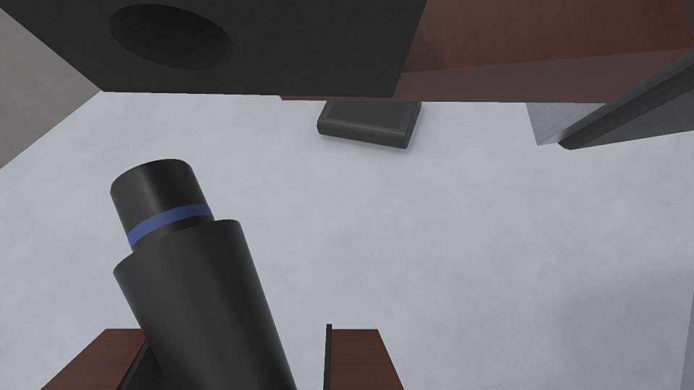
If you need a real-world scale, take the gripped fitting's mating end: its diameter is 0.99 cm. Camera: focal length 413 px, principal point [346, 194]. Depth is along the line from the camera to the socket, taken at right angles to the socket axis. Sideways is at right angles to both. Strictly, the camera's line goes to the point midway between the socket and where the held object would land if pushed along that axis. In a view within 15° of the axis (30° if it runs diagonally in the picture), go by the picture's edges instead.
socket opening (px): [175, 41]
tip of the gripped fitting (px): [151, 178]
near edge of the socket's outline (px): [179, 8]
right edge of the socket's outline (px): [234, 54]
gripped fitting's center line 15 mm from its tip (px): [197, 287]
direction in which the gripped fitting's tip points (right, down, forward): [-0.46, -0.87, 0.20]
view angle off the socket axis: 61.0°
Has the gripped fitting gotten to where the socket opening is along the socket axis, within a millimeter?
no
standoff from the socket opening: 10.2 mm
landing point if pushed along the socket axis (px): [158, 103]
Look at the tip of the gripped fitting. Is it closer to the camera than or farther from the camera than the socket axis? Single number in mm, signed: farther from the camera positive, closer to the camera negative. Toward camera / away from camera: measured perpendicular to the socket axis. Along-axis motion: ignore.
+16.6
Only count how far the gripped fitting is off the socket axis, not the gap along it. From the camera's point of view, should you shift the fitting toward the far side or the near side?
The near side
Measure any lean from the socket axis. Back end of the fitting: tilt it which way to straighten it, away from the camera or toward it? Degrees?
Away from the camera, 14.3°
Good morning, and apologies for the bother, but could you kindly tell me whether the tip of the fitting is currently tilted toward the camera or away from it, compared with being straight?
Away
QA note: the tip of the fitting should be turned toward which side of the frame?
Right
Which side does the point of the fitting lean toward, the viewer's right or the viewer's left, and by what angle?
The viewer's left, 23.5°
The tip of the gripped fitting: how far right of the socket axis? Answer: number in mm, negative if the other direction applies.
-1.1
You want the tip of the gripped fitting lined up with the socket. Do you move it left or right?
right
